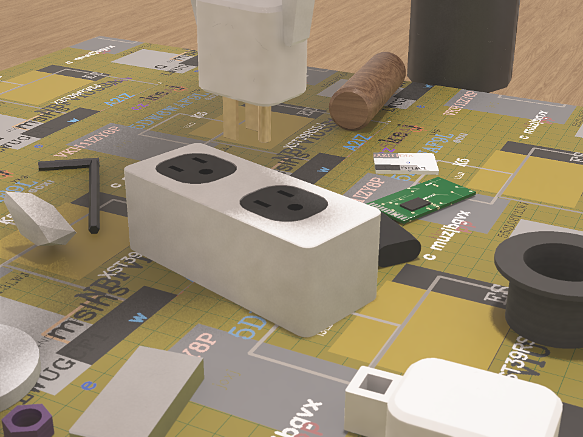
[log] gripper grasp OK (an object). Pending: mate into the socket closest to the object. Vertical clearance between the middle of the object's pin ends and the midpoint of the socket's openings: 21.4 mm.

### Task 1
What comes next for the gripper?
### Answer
Twist the object 5.1° clockwise, as seen from its upper end. Move the object 11.6 mm to the right and 12.3 mm toward the viewer. Then push it straight in.
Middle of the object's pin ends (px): (252, 137)
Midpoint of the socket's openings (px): (283, 202)
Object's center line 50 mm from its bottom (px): (251, 4)
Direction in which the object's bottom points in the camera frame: [-0.01, 0.90, 0.44]
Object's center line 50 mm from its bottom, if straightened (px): (250, 4)
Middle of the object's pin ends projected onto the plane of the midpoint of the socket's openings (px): (253, 189)
